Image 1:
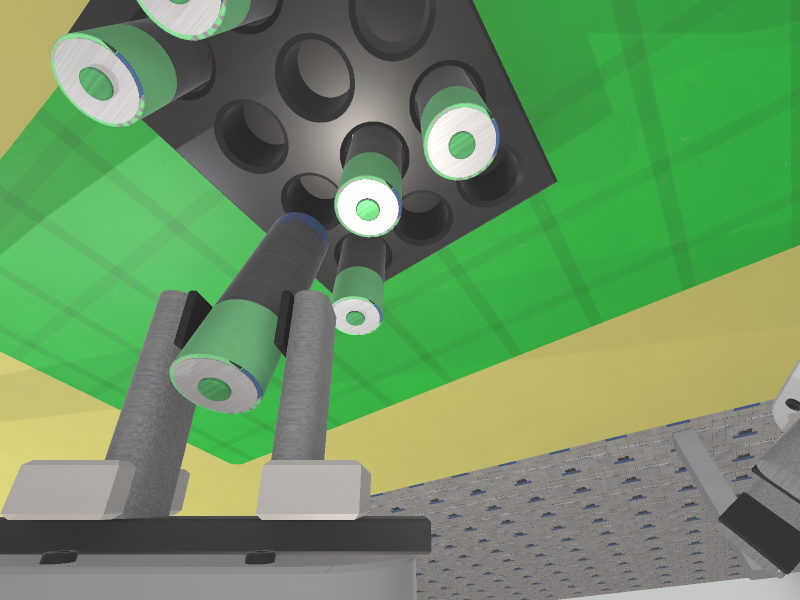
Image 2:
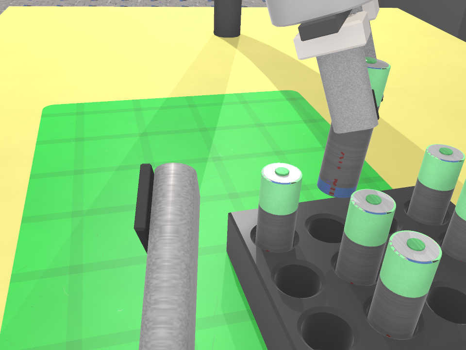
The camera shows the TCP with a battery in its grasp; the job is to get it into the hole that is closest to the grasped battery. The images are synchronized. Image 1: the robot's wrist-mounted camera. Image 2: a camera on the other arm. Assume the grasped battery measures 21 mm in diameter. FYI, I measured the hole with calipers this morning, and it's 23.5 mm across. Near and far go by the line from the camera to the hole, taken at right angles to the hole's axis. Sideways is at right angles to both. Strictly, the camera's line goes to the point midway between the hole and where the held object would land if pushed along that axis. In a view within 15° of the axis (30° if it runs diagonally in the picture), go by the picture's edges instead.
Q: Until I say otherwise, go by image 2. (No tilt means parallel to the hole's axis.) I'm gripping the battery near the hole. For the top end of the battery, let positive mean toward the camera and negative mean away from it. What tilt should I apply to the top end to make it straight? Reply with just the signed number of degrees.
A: 4

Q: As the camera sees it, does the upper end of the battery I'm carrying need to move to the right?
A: No

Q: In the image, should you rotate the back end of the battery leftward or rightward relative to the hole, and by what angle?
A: Leftward, 3°

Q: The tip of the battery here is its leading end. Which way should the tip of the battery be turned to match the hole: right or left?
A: Right
